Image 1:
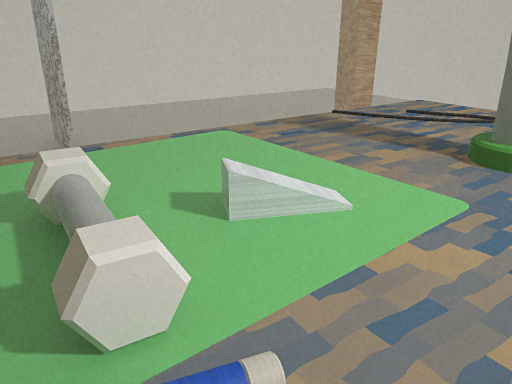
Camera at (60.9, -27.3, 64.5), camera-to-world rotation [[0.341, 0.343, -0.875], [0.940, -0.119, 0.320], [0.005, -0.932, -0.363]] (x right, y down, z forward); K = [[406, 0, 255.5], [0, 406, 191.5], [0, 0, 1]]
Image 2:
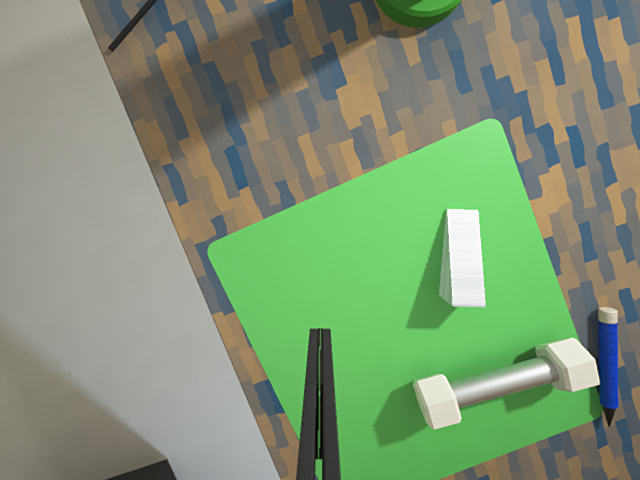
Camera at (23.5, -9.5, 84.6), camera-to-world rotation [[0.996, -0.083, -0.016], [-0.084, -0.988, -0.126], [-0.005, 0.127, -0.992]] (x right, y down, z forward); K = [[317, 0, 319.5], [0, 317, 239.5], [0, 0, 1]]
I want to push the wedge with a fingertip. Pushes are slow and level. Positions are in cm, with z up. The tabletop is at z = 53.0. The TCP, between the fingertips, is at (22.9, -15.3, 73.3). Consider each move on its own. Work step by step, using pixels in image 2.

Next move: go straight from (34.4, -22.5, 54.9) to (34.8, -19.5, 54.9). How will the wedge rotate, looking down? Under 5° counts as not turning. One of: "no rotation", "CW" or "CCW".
Center of mass: (461, 267)
Path: (444, 323) to (447, 293)
Looking along the push, its line passes 1.4 cm left of the center of mass.
Pushing on the left turns it clockwise.
Answer: CW

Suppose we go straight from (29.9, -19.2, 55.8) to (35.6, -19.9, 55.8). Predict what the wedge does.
Center of mass: (461, 267)
Path: (399, 297) to (460, 299)
Looking along the push, its line passes 2.7 cm right of the center of mass.
Pushing on the right turns it counterclockwise.
Answer: It slides, and turns counterclockwise by about 15° (seen from above).

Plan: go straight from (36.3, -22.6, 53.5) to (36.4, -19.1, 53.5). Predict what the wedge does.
Center of mass: (461, 267)
Path: (458, 317) to (458, 284)
The line of the push goes through the center of mass.
That leaves almost no lever to turn it.
Answer: It slides along with almost no turn.

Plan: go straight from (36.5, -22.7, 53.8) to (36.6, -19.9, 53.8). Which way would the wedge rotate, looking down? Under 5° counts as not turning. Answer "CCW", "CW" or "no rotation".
Center of mass: (461, 267)
Path: (461, 319) to (461, 292)
Looking along the push, its line passes 0.2 cm right of the center of mass.
That leaves almost no lever to turn it.
Answer: no rotation

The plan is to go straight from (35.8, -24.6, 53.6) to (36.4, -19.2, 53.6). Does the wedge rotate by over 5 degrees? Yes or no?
Center of mass: (461, 267)
Path: (454, 337) to (458, 285)
Looking along the push, its line passes 0.2 cm right of the center of mass.
That leaves almost no lever to turn it.
Answer: No
